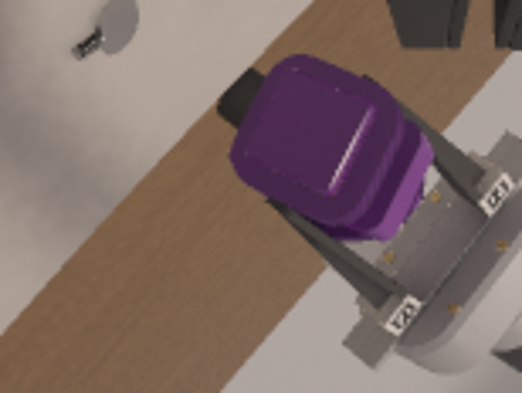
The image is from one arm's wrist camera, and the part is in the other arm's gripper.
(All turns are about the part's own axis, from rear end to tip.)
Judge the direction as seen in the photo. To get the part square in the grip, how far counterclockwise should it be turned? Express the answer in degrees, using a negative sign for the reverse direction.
-12
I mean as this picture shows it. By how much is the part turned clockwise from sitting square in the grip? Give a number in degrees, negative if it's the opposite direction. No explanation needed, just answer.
-12
